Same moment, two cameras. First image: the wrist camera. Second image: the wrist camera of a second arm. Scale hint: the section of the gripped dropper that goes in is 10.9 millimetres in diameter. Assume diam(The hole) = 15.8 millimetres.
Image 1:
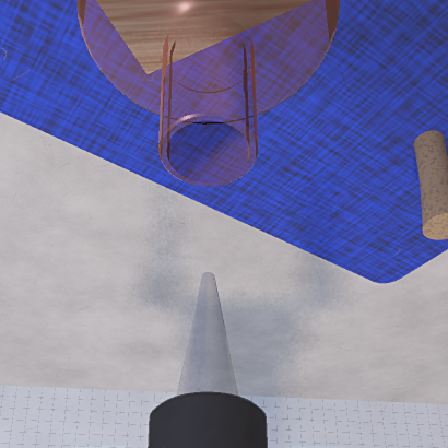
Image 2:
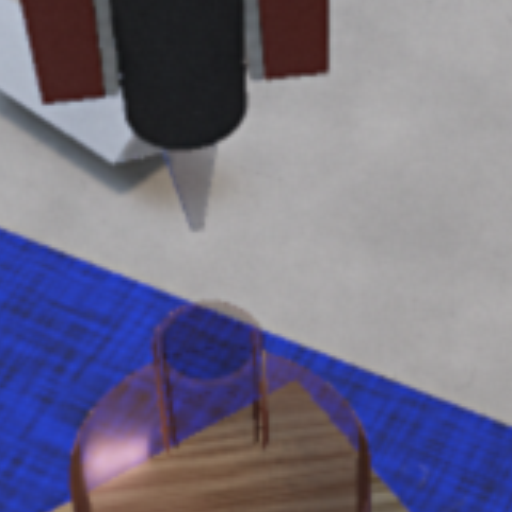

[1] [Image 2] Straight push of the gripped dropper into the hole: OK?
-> Yes. It's lined up and straight, so slide it straight in.
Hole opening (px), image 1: [208, 153]
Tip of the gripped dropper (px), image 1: [208, 275]
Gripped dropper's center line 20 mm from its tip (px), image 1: [207, 380]
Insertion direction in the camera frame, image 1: [0.00, -0.91, 0.42]
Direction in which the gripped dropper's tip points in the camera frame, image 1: [0.00, -0.91, 0.42]
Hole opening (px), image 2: [207, 342]
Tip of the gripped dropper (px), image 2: [196, 227]
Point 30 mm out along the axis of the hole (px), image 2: [197, 225]
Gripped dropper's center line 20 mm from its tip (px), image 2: [188, 138]
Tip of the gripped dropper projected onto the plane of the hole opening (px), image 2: [207, 338]
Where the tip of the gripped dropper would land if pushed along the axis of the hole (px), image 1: [208, 150]
